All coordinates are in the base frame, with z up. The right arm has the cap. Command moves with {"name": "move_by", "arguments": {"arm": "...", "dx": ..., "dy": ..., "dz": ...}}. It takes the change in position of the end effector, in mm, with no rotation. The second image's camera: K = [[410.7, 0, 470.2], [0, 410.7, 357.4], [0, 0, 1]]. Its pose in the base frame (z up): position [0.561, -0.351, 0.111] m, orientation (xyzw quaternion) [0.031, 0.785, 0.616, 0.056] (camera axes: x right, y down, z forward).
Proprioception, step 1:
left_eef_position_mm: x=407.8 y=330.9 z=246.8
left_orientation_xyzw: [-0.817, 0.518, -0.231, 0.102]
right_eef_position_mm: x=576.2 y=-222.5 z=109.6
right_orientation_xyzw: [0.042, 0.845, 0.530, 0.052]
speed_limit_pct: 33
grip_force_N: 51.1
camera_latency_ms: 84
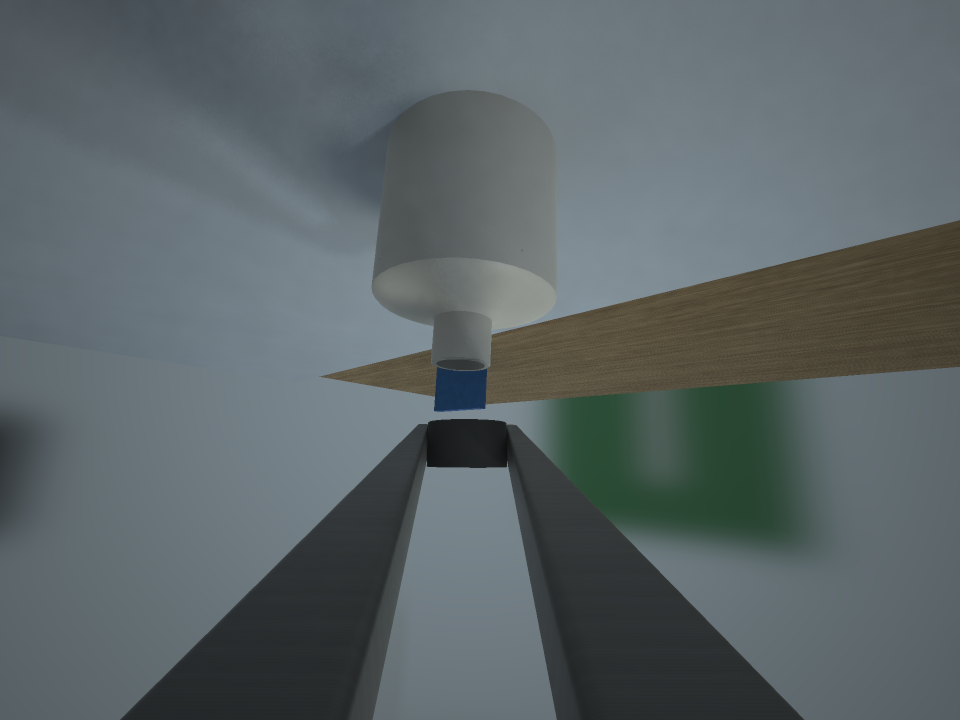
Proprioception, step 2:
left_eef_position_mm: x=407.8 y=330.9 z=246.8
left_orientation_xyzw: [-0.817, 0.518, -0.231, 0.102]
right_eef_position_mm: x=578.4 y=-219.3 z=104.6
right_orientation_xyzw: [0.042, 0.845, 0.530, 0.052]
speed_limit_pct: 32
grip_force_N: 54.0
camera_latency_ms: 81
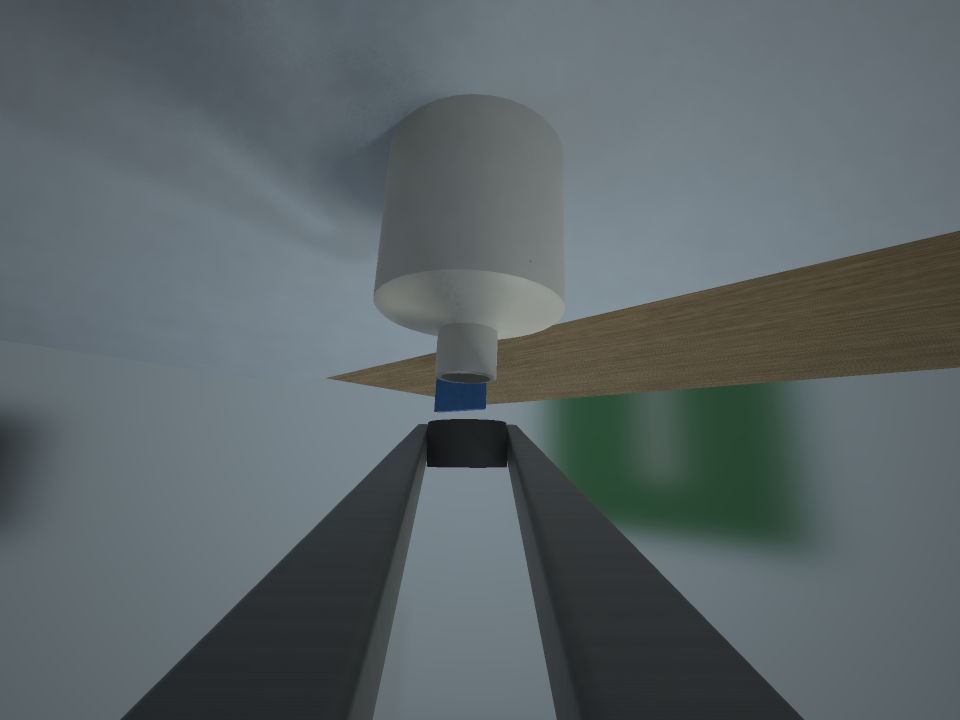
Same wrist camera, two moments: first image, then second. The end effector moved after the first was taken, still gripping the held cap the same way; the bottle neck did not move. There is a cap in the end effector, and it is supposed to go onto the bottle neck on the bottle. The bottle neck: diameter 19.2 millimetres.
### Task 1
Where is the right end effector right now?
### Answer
x=578.4 y=-219.3 z=104.6
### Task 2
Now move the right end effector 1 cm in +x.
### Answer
{"name": "move_by", "arguments": {"arm": "right", "dx": 10.0, "dy": 0.0, "dz": 0.0}}
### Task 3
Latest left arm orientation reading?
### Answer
[-0.817, 0.518, -0.231, 0.102]
